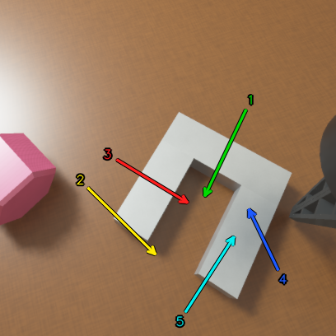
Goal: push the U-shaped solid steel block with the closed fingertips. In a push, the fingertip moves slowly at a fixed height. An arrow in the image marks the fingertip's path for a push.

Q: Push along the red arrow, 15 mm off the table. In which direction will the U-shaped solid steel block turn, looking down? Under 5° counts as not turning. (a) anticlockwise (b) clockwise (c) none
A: a
